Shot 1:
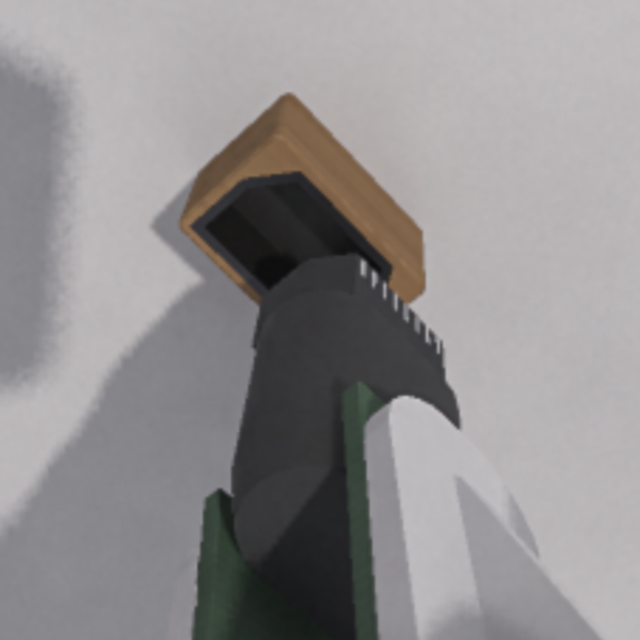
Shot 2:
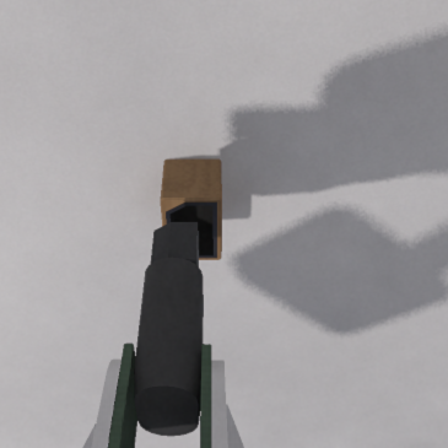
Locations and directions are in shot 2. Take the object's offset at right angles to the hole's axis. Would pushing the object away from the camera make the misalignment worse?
No
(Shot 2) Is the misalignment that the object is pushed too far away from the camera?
No
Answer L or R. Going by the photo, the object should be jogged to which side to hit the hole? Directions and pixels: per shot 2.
R
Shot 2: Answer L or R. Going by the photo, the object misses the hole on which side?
L
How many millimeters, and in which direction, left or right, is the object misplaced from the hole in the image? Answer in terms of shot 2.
3.6 mm, left
